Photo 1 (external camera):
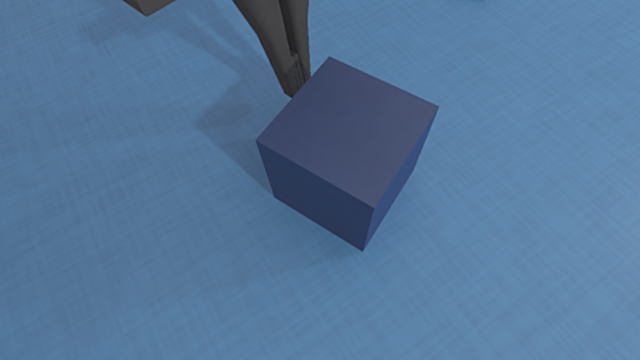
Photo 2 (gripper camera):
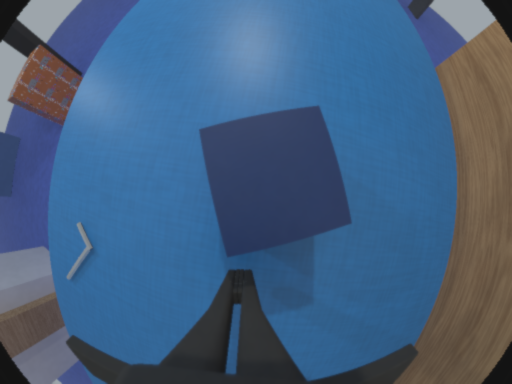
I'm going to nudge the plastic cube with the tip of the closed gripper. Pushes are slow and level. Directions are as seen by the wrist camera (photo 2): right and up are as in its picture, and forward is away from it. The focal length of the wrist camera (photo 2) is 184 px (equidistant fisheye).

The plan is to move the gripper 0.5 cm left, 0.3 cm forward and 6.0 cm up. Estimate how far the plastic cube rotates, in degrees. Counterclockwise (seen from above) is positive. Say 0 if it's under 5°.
-39
